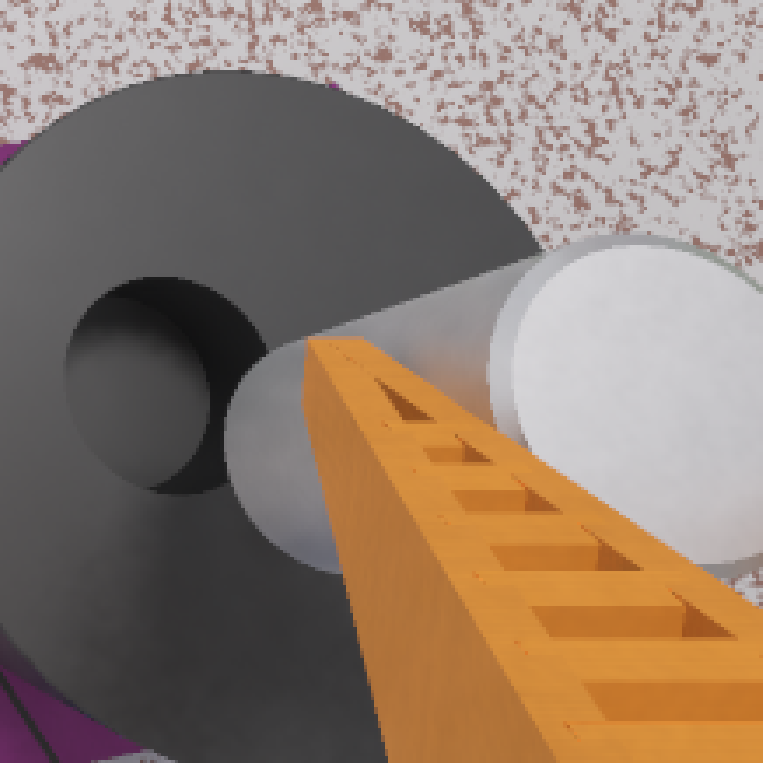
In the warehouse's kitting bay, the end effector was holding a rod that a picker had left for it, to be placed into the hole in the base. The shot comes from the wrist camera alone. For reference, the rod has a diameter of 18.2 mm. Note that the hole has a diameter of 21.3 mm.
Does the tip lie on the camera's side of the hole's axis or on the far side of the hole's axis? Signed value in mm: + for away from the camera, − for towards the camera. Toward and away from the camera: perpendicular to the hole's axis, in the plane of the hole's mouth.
+2.1
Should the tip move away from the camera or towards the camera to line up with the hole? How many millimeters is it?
towards, 2.1 mm
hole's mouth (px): (170, 383)
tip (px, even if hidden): (335, 454)
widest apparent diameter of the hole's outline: 226 px
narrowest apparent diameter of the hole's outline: 204 px
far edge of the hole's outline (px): (275, 374)
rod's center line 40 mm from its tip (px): (589, 412)
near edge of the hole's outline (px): (65, 392)
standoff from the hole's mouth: 33.3 mm
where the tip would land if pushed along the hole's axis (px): (203, 456)
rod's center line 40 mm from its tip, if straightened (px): (608, 449)
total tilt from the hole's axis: 3°
